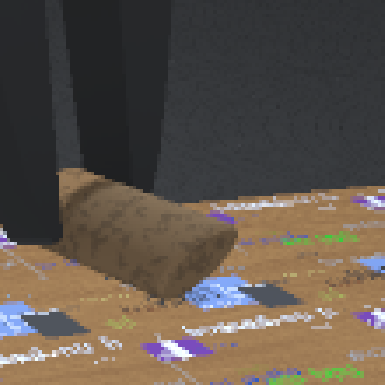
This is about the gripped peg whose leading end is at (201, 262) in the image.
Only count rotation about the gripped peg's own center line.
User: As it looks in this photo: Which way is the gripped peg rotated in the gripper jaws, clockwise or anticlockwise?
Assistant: Anticlockwise
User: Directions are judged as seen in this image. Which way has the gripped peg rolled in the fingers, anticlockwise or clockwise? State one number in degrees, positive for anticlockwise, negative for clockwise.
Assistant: 28
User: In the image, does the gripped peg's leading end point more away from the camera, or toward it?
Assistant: Toward
